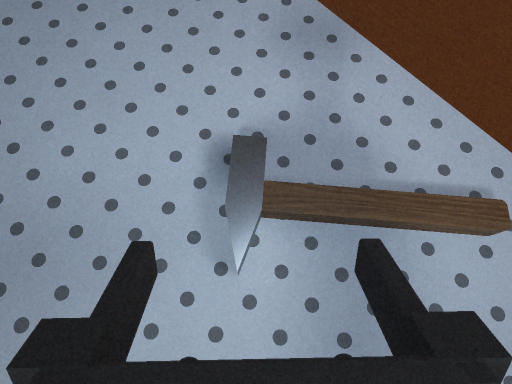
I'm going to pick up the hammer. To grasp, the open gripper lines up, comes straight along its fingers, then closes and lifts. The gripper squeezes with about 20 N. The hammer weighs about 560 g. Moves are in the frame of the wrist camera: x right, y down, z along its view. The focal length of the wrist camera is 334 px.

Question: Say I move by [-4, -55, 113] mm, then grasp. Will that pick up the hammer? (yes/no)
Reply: no

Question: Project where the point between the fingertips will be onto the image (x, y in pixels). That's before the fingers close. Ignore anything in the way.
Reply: [251, 156]
